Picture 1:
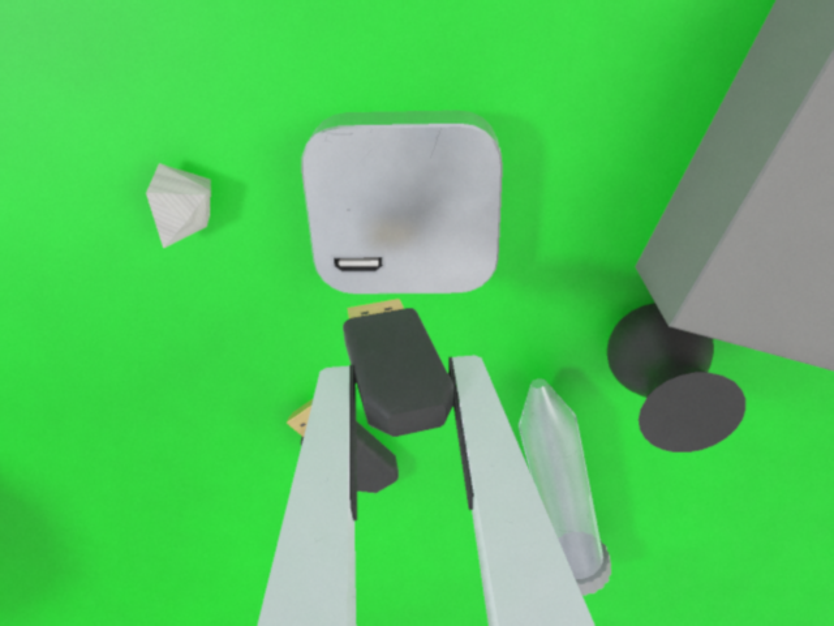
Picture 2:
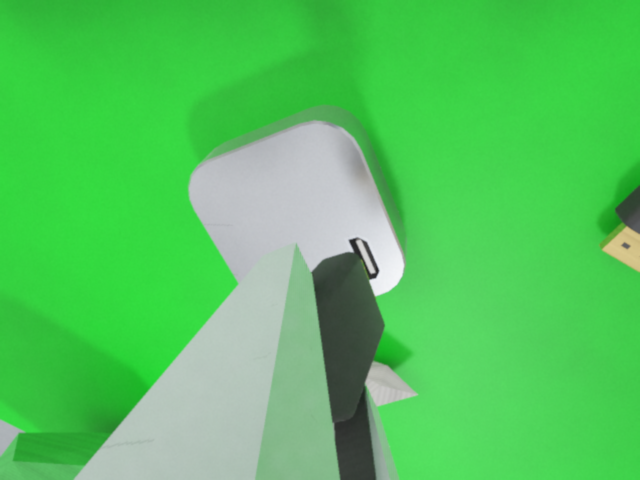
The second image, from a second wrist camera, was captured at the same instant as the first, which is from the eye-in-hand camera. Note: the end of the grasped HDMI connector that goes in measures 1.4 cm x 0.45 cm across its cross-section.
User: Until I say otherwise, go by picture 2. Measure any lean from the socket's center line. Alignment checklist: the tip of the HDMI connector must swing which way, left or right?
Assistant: left

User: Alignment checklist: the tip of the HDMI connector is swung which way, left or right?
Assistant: right

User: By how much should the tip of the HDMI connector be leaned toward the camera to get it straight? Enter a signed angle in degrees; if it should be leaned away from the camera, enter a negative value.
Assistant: 14°

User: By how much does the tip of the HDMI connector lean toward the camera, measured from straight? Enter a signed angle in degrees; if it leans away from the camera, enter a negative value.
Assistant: -14°

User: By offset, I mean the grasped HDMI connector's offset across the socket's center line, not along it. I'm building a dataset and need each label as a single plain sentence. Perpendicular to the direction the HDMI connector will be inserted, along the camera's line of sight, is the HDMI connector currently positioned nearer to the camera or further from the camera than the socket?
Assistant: It is positioned nearer to the camera.

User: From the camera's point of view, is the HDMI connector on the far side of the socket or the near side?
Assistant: The near side

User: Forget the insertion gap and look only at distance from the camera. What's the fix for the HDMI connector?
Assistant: Move it away from the camera.
